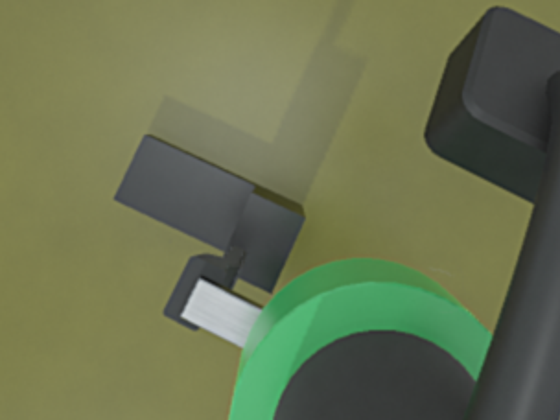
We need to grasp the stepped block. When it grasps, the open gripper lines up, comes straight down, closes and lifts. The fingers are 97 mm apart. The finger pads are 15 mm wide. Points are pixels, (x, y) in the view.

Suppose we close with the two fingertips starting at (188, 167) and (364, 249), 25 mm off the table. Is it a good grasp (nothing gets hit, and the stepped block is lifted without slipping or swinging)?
Yes.
